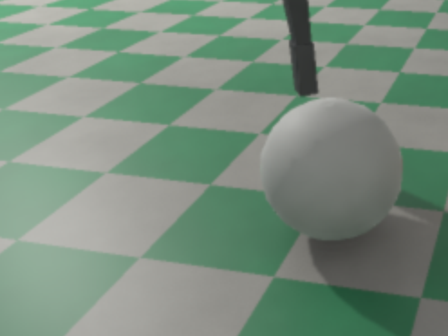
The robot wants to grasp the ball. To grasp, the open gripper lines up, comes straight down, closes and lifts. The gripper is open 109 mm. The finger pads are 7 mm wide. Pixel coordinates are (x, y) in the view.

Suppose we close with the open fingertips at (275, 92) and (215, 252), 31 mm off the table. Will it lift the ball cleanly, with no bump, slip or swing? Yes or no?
No
